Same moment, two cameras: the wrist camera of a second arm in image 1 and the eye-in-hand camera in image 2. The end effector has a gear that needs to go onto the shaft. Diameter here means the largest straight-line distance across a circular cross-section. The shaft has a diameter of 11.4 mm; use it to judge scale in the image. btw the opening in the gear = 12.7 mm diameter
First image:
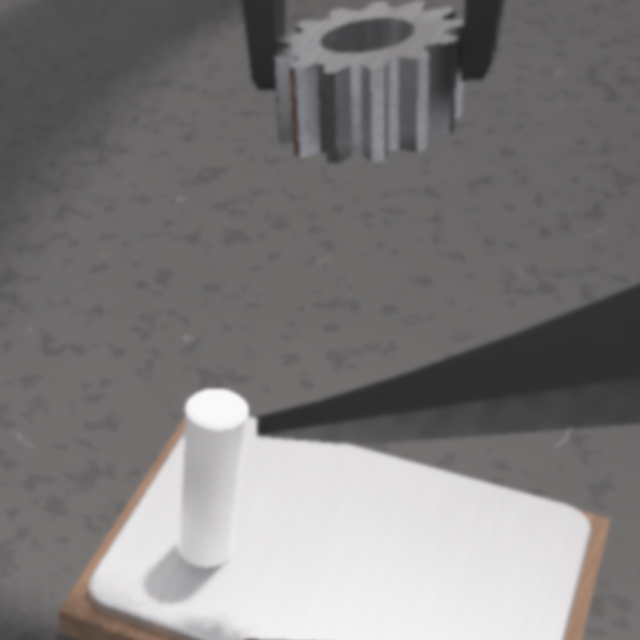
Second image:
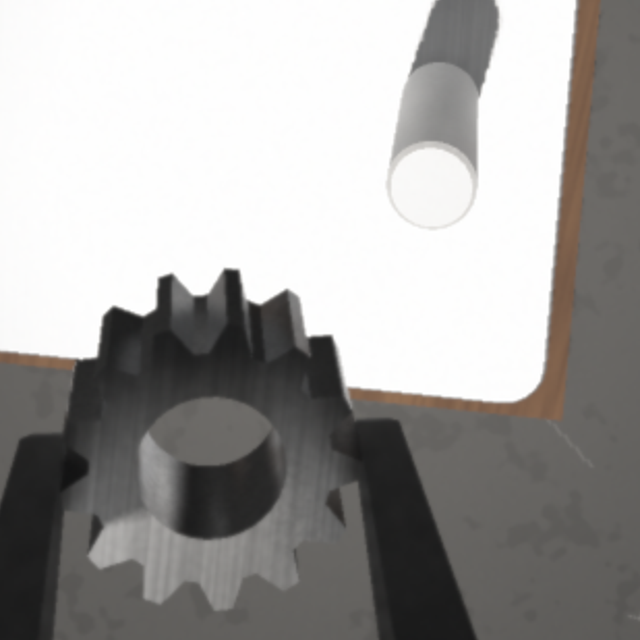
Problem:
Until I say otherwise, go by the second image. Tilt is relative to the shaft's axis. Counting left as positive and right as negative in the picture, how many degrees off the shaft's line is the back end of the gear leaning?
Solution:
-9.4°
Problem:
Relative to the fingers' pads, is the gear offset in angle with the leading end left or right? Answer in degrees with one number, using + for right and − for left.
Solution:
0.0
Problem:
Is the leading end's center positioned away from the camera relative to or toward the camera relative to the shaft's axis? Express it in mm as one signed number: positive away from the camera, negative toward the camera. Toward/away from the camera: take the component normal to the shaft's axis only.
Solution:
4.8
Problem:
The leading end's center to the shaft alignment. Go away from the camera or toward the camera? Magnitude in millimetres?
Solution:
4.8 mm toward
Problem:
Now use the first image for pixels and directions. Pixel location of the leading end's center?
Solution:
(367, 124)
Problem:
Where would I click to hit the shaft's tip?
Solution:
(217, 406)
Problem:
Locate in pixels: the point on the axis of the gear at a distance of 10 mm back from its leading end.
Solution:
(366, 56)
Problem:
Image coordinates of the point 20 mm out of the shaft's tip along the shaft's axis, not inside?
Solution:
(224, 318)
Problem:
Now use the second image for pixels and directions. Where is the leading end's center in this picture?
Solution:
(209, 400)
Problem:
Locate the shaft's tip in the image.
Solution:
(431, 187)
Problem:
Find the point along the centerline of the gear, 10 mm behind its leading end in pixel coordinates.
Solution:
(210, 452)
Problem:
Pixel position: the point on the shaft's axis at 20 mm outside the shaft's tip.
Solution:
(425, 246)
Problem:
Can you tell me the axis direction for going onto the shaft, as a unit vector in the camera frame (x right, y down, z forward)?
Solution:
[0.09, -0.15, 0.98]
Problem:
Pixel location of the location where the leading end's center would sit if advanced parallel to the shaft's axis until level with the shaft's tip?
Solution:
(283, 191)
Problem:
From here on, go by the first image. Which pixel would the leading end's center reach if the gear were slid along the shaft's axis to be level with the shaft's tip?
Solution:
(315, 425)
